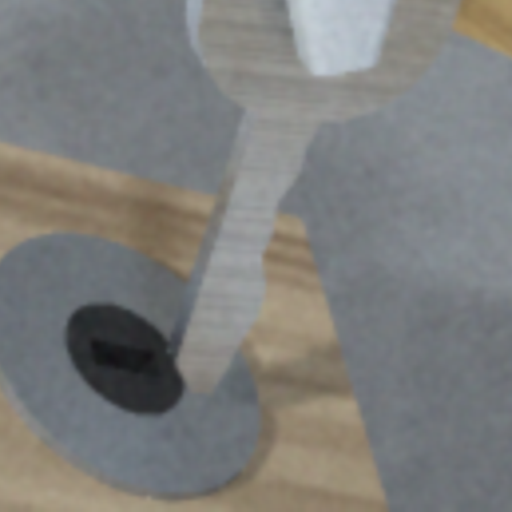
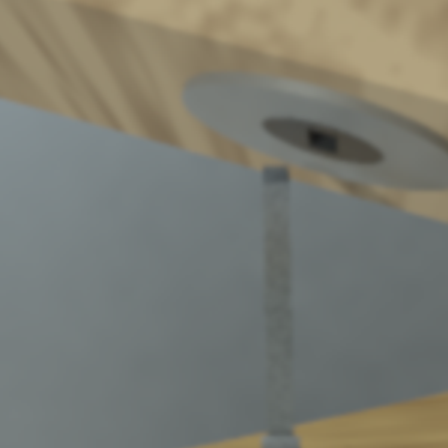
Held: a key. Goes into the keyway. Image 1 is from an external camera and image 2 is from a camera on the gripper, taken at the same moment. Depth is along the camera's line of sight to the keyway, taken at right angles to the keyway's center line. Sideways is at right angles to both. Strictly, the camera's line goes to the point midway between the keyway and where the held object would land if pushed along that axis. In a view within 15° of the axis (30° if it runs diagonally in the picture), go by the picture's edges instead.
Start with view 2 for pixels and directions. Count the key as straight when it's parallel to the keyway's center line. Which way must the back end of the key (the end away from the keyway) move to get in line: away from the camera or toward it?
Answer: Away from the camera

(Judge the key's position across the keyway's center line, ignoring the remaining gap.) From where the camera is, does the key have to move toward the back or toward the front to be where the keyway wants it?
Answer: front

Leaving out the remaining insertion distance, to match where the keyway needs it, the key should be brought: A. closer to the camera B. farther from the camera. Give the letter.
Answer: A

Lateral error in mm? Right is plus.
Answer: -4 mm

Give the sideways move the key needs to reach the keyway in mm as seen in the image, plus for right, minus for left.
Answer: +4 mm

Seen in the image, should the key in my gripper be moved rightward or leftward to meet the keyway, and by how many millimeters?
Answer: Rightward, 4 mm

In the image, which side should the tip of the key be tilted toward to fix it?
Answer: Right
